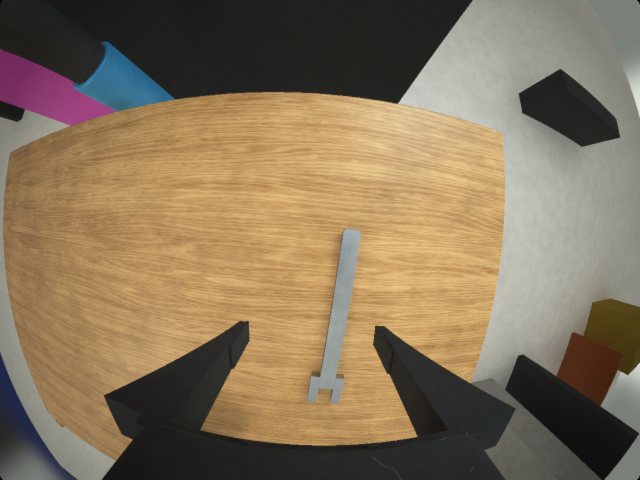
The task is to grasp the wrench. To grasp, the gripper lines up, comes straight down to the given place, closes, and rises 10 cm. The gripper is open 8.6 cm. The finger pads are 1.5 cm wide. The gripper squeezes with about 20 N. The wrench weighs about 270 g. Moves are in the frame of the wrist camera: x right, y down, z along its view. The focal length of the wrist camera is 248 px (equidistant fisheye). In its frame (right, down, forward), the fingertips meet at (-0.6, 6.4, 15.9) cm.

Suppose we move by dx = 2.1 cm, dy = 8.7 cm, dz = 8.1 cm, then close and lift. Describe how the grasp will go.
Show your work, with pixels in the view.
Open fingertips: (294, 377) and (372, 377)
Their height above the table: 0.5 cm
Way in: clear.
The fingers overlap it by 0.4 cm from their tips.
Width at the pads: 3.6 cm
Once gripped, the pads press on it head-on.
Weight: about 270 g
Center of mass: (335, 334), 5.5 cm horizontally from the middle of where it's gripped
The pads can hold that.
Answer: It's held firmly, and lifts cleanly.

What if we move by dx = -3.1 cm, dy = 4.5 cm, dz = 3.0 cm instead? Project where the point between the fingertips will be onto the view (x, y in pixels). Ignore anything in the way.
(277, 368)

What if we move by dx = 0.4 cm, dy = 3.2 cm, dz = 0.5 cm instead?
(318, 371)

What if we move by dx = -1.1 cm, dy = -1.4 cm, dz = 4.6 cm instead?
(300, 299)

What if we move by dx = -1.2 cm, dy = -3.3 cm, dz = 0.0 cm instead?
(292, 288)
